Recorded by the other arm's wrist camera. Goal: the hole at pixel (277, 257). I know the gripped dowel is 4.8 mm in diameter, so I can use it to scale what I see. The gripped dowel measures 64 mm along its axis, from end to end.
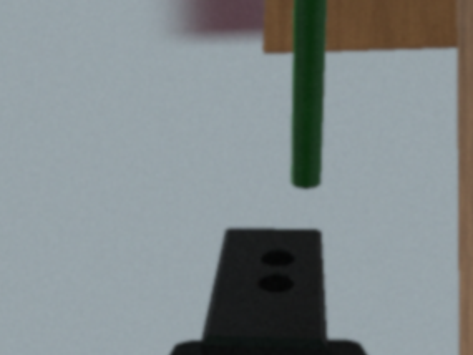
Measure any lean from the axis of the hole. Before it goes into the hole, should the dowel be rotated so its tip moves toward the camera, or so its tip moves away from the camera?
It should be rotated so its tip moves away from the camera.
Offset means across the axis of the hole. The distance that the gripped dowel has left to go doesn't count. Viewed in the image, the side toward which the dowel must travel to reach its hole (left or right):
Left
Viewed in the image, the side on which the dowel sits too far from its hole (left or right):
Right
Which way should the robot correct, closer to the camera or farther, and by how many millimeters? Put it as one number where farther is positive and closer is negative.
+9.0 mm
